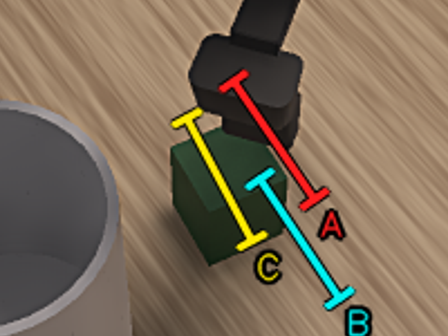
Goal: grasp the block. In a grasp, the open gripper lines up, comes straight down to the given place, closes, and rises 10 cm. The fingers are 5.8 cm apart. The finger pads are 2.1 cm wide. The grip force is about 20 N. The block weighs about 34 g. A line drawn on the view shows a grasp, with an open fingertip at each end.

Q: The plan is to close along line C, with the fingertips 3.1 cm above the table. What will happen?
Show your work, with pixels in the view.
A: Open fingertips: (186, 118) and (251, 240)
Way in: clear.
The fingers overlap it by 0.7 cm from their tips.
Width at the pads: 3.1 cm
Once gripped, the pads press on it head-on.
Weight: about 34 g
Center of mass: (227, 191), 0.4 cm horizontally from the middle of where it's gripped
The pads can hold that.
Answer: It's held firmly, and lifts cleanly.
